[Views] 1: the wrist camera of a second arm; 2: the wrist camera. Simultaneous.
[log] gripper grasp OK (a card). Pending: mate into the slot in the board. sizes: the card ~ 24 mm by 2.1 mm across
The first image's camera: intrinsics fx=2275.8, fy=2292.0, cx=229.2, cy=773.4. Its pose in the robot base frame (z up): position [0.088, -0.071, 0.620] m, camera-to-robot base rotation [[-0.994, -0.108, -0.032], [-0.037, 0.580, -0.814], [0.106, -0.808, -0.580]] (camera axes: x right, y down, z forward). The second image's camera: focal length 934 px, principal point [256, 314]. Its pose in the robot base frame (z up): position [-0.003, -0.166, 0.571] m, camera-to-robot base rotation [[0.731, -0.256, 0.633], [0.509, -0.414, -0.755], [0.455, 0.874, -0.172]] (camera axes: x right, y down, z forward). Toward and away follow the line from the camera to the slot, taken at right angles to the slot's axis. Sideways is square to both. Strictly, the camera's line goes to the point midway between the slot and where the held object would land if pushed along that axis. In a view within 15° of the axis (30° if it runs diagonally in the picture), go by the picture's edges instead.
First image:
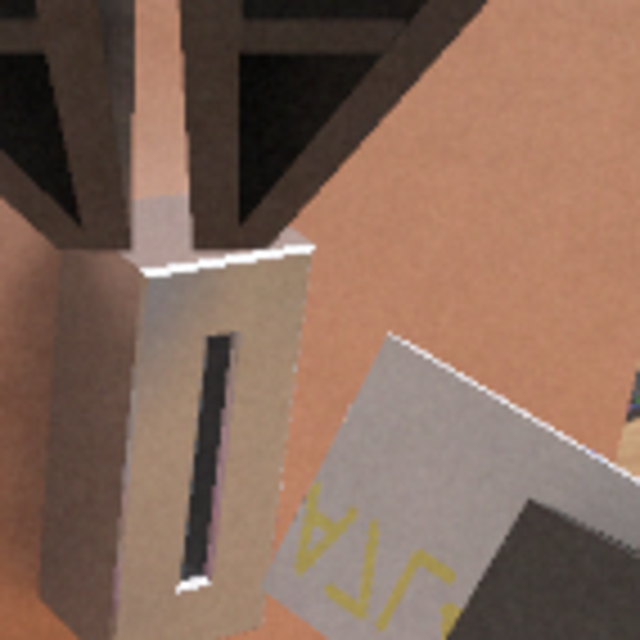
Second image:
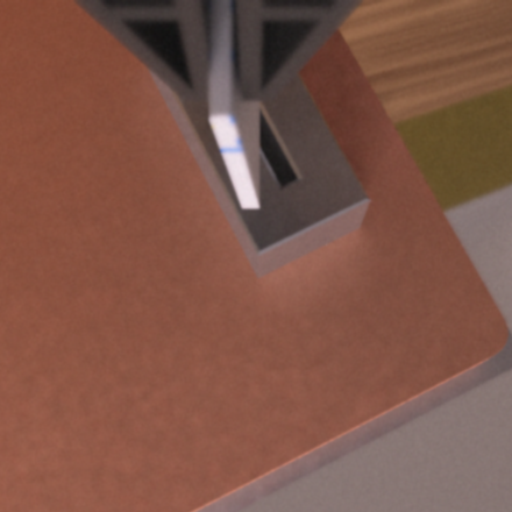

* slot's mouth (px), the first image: [209, 465]
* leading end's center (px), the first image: [328, 464]
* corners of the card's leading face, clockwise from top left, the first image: [386, 332], [401, 338], [273, 590], [257, 586]
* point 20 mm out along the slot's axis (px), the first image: [335, 572]
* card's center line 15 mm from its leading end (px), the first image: [447, 542]
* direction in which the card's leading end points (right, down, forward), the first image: [-0.61, -0.50, 0.61]
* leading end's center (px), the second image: [251, 115]
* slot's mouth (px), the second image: [249, 107]
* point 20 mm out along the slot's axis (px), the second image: [248, 38]
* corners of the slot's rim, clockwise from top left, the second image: [202, 39], [218, 31], [298, 177], [281, 185]
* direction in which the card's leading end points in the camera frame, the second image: [0.08, 0.14, 0.99]
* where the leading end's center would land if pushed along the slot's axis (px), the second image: [251, 153]
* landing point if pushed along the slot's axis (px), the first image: [243, 396]
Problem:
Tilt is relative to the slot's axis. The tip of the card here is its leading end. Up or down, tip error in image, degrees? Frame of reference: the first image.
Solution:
Down 4°
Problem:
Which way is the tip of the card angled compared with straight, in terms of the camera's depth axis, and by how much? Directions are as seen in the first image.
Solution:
Toward the camera, 4°
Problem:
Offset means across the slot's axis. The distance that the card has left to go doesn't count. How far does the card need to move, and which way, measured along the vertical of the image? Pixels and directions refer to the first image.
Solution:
6.7 mm toward the bottom
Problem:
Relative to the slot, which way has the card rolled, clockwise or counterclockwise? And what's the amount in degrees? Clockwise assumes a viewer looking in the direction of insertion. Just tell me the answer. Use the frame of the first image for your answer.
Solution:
clockwise, 27 degrees
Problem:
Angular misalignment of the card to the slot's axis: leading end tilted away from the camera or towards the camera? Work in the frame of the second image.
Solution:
away
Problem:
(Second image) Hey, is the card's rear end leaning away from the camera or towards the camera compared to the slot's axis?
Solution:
towards
